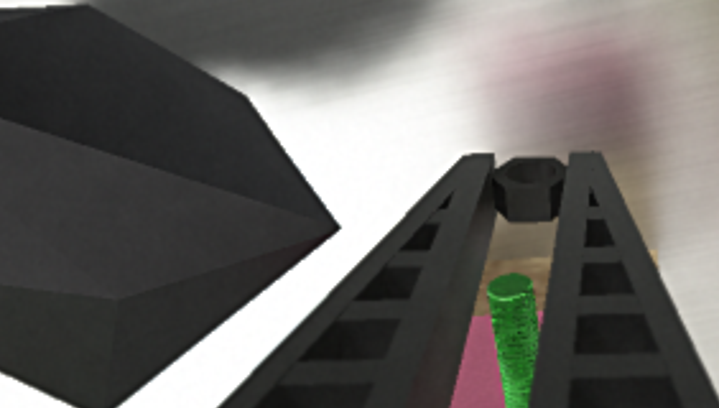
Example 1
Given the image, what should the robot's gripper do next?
Tilt the held hex nut's back end 3° to the left, pivoting on its leading end. Move the held hex nut 4.5 mm to the left and 9.9 mm toward the viewer. Then guide it straight on.
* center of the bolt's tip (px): [509, 284]
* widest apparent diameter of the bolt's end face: 46 px
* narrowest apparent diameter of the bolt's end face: 24 px
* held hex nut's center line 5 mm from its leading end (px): [530, 172]
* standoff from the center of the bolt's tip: 5.4 mm
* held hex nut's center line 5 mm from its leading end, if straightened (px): [528, 172]
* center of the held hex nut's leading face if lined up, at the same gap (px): [503, 247]
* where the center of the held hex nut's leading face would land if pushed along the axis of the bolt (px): [538, 241]
